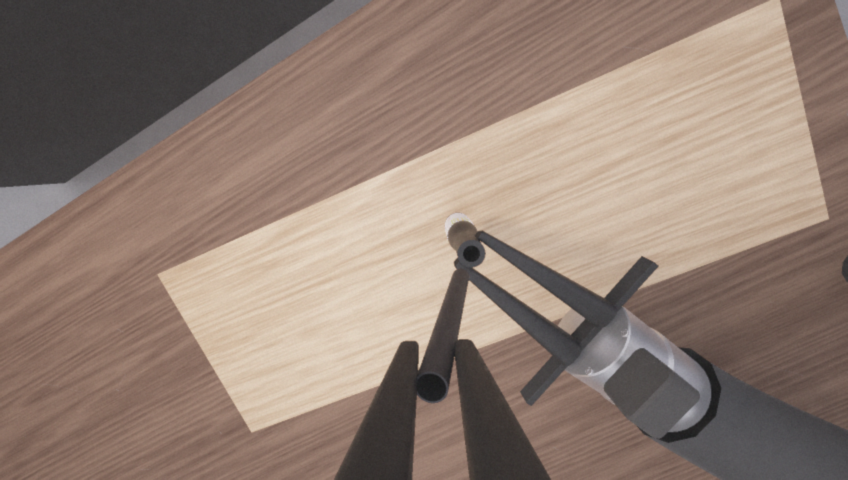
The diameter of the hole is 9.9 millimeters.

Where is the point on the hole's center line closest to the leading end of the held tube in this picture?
[477, 267]
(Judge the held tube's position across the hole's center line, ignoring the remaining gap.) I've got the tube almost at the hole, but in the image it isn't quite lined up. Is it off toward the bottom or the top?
bottom
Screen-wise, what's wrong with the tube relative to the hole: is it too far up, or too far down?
It's too far down on the screen.
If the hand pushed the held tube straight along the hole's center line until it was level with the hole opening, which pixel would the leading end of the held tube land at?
[456, 262]
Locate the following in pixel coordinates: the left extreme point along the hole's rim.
[462, 253]
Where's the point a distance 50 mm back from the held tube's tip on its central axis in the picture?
[450, 314]
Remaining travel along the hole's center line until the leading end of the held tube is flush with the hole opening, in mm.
Hard to tell from nearly end-on: about 26 to 49 mm. A side view would help.
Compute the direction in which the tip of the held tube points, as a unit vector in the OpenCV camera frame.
[0.17, -0.19, 0.97]
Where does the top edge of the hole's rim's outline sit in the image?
[471, 245]
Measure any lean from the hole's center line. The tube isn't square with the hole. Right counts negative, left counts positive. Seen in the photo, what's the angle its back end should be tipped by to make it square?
-9°
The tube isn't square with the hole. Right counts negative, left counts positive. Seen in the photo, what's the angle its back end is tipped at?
9°
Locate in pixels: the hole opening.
[471, 253]
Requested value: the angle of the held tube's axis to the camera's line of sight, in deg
17°
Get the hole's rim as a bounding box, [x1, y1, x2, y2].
[462, 245, 480, 262]
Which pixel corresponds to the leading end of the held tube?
[460, 276]
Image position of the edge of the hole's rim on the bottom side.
[471, 262]
